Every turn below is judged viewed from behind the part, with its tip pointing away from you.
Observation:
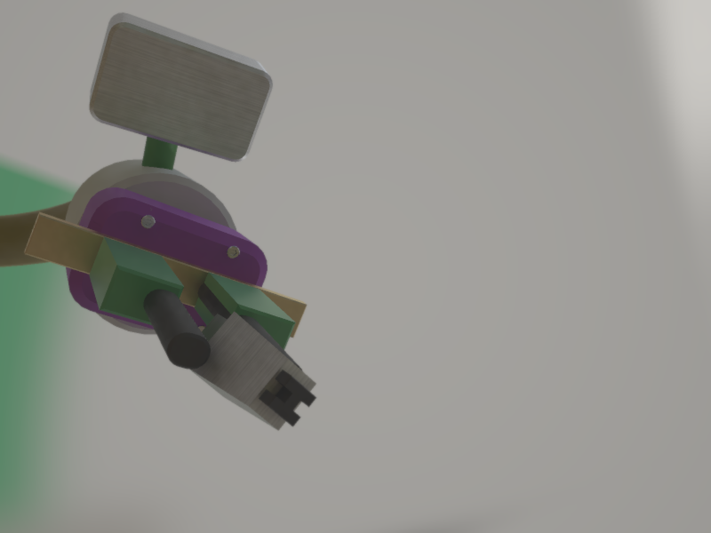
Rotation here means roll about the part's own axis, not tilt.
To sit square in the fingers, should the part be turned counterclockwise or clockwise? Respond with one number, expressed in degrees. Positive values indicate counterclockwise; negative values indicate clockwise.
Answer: -22.5
